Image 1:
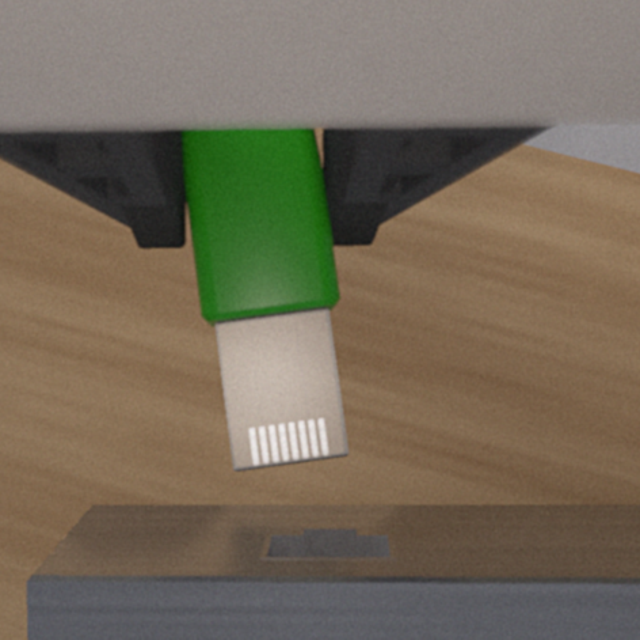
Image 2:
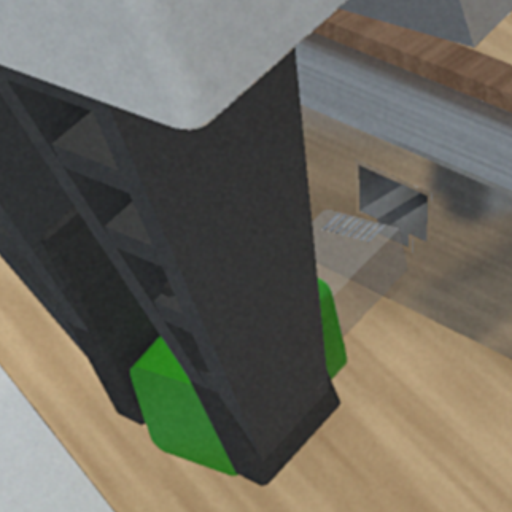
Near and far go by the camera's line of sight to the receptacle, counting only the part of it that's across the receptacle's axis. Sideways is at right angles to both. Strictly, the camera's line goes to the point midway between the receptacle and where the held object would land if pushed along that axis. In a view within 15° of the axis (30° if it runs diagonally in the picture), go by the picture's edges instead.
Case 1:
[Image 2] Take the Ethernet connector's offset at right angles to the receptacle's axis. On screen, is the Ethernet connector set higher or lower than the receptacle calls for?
lower
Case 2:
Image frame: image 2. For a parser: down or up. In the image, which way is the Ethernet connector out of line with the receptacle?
down
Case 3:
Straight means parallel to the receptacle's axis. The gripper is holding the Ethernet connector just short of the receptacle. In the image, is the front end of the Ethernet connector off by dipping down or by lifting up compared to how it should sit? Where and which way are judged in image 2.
up
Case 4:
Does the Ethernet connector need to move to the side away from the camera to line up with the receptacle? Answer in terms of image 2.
Yes
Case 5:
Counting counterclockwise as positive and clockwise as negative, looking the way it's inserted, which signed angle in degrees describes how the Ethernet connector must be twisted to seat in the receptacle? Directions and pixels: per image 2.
-5°
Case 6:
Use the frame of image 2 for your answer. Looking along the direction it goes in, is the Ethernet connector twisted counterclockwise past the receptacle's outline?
Yes.
